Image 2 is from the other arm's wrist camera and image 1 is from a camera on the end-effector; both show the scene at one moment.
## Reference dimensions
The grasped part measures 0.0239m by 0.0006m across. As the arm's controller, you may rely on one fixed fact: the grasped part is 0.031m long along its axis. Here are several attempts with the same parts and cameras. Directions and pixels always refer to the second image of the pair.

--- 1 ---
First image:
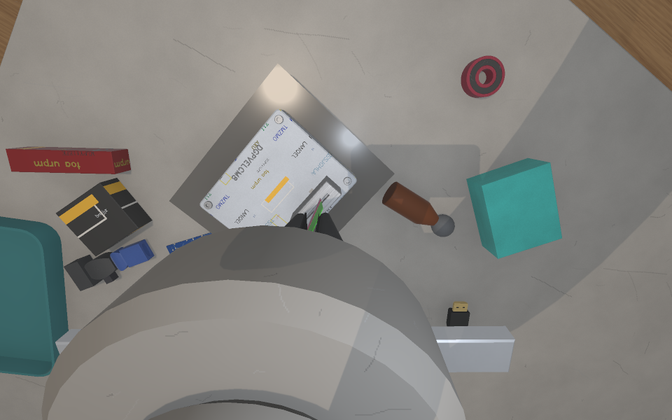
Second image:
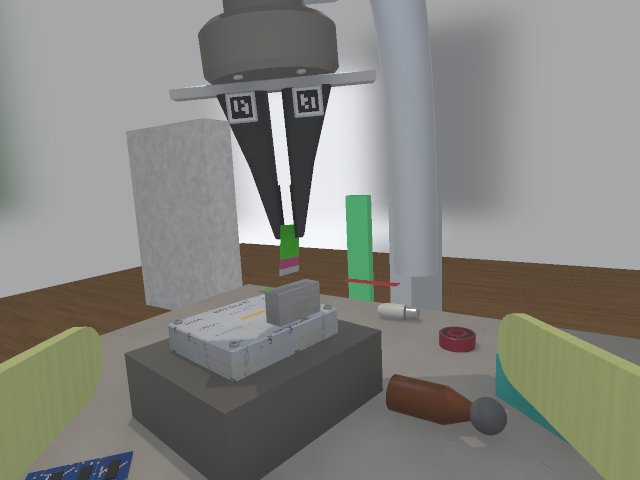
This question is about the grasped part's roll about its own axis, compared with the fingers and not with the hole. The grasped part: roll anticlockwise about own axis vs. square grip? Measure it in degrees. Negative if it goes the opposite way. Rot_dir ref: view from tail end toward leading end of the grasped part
-26
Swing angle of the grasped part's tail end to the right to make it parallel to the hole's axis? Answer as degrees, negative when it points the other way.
-4
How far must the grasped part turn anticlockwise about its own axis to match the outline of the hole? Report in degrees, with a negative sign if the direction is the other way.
-18
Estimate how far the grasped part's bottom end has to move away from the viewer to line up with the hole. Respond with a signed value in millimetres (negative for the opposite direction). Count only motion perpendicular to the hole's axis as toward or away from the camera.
1.9
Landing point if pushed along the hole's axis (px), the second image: (290, 286)

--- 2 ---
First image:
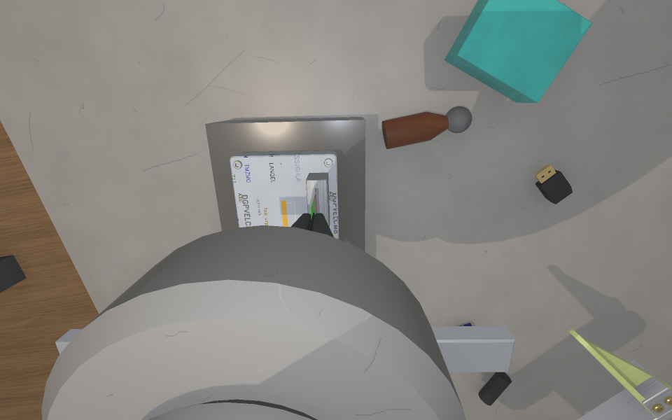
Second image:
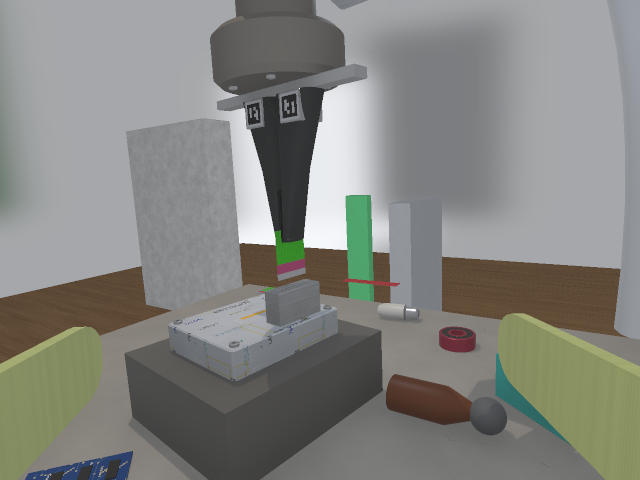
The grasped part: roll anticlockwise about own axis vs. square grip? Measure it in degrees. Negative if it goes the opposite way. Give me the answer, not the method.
0
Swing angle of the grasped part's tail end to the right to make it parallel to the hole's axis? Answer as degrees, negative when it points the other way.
0
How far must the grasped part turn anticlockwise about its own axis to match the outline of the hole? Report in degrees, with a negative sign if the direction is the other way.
0
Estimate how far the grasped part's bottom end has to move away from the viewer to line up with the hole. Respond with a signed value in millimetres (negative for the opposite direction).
0.0
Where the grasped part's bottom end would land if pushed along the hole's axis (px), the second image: (292, 285)

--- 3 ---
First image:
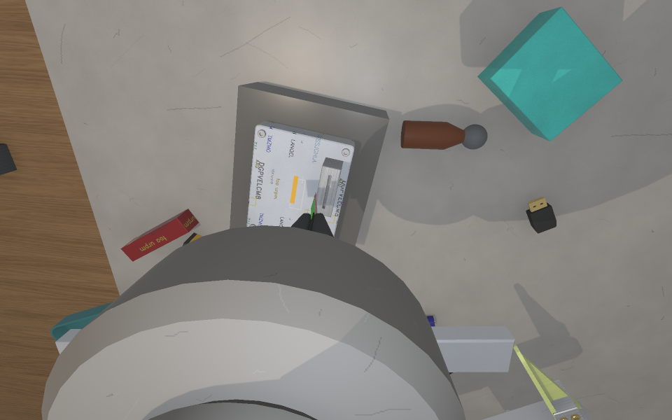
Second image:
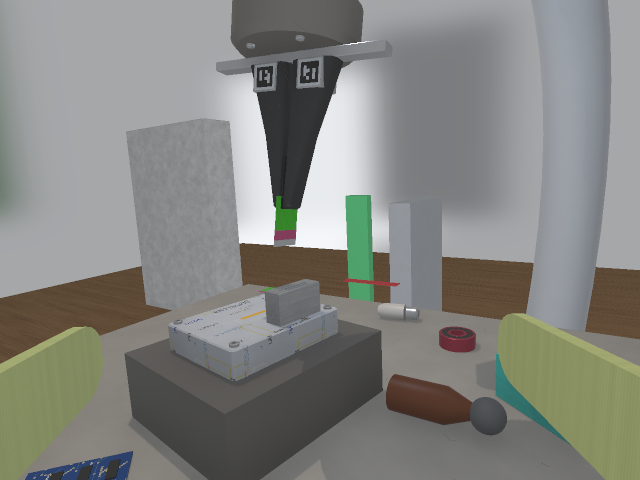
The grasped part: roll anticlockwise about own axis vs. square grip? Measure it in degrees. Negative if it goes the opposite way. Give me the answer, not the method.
0
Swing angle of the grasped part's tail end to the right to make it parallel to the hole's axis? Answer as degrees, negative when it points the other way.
-7
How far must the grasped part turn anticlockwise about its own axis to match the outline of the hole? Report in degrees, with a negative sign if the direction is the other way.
-13
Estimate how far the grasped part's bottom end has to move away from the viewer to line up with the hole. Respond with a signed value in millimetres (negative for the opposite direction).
-0.4
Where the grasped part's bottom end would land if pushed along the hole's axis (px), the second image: (287, 286)
